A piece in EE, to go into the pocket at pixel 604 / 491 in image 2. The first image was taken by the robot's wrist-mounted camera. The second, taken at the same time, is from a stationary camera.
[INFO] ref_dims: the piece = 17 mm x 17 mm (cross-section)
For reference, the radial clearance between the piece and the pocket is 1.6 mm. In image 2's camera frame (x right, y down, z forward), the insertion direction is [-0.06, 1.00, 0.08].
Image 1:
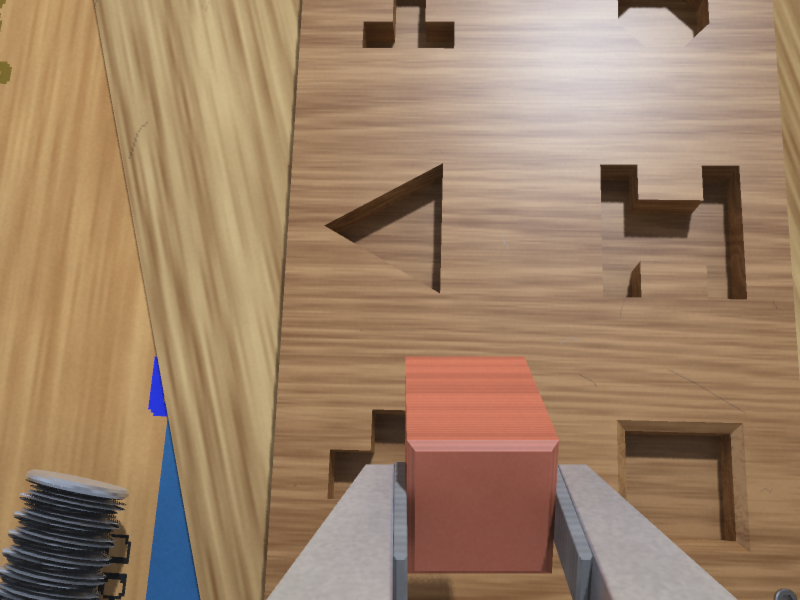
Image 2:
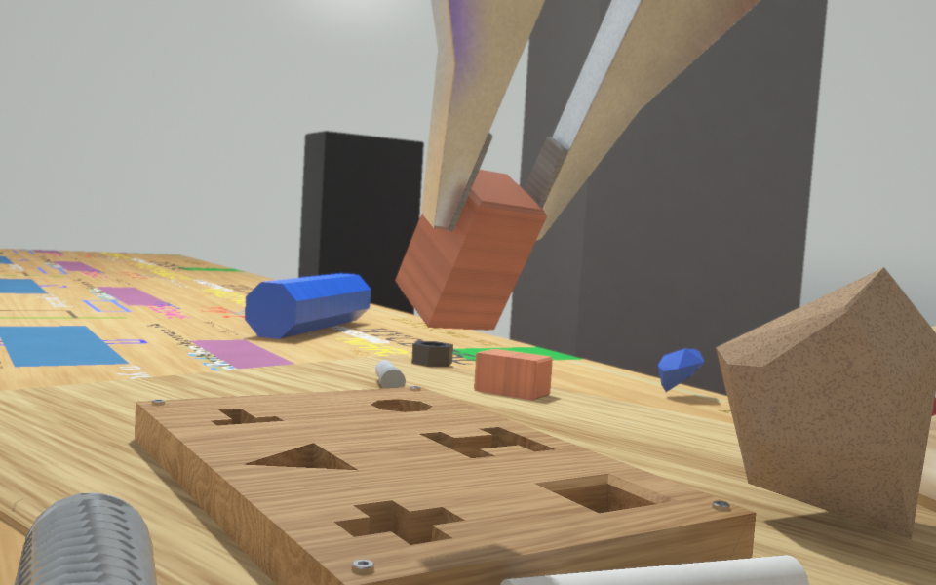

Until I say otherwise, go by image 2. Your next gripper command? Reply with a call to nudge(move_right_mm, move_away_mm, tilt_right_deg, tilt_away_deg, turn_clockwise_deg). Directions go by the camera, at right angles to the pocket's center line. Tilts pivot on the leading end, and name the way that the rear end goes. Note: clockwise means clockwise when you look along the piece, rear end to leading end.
nudge(39.1, 18.4, -20, 21, 1)
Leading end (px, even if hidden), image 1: (463, 408)
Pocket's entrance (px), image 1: (682, 485)
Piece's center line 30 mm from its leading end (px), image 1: (481, 512)
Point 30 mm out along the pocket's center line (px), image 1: (733, 481)
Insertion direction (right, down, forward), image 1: [0.05, 0.23, 0.97]
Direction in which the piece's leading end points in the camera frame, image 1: [0.00, -0.27, 0.96]
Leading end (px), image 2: (443, 308)
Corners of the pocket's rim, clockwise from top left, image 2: (544, 484), (608, 476), (665, 499), (600, 509)
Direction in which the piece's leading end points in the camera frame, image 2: [-0.36, 0.82, 0.43]
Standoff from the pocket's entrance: 43 mm
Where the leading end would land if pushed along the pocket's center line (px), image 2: (431, 501)
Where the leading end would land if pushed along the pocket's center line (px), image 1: (459, 431)
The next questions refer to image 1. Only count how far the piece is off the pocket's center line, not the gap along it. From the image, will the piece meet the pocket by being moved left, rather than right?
No
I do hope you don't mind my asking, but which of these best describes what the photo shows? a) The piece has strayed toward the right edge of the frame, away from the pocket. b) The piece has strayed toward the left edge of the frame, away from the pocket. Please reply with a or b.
b
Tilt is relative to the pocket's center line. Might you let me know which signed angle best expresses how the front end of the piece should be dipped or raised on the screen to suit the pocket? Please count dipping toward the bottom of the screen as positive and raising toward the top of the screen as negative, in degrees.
+29°
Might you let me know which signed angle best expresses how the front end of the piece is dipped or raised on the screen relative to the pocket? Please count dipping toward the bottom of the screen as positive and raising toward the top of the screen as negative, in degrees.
-29°
